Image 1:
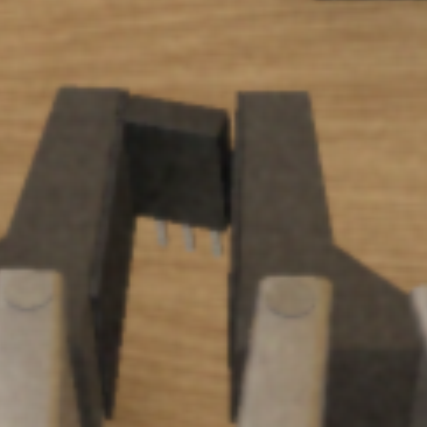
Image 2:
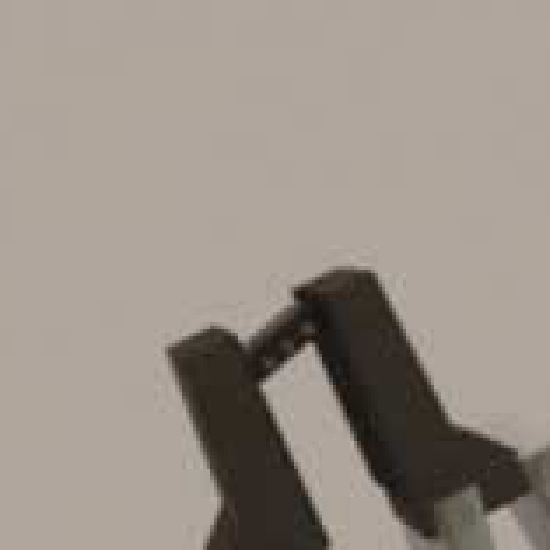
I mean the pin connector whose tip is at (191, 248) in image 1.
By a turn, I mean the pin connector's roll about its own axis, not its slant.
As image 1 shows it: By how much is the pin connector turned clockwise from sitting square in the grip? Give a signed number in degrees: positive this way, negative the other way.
16
